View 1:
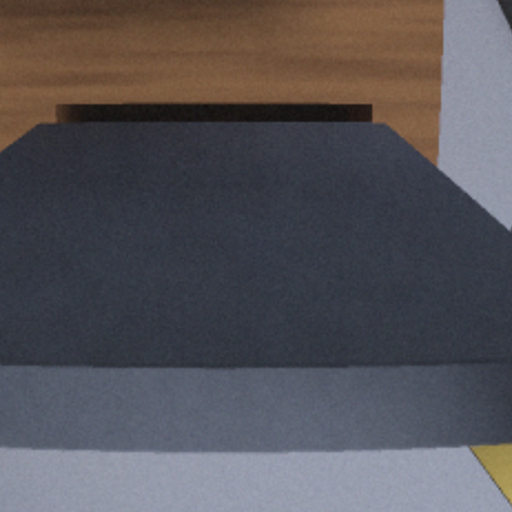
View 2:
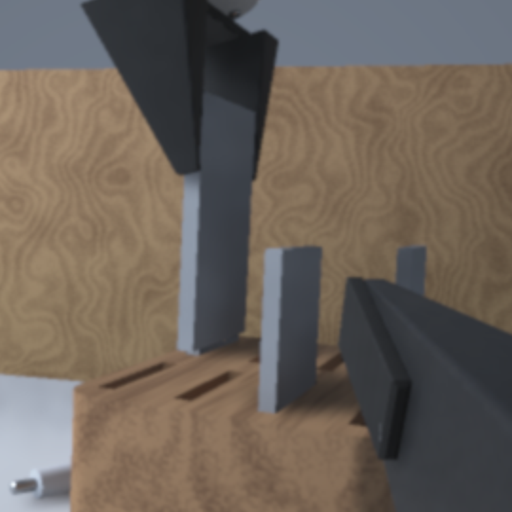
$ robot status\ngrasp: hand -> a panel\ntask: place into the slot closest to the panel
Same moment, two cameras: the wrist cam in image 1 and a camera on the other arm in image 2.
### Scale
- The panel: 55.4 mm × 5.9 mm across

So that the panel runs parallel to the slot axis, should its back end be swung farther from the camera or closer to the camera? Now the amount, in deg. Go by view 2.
0°
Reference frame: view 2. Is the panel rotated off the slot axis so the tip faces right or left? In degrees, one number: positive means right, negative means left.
0
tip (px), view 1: (211, 139)
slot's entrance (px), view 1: (213, 123)
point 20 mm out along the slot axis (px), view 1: (211, 144)
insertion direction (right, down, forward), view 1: [0.00, -0.26, 0.97]
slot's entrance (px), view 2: (211, 384)
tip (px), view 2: (214, 340)
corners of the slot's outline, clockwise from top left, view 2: (172, 398), (228, 370), (245, 372), (191, 401)
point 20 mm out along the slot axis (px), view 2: (213, 333)
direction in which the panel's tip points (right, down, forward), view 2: [-0.04, 1.00, 0.07]
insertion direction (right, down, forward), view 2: [-0.03, 1.00, 0.07]
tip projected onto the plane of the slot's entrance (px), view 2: (212, 384)
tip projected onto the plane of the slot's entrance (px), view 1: (213, 122)
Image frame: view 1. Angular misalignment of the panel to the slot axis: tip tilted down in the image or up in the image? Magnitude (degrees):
0°
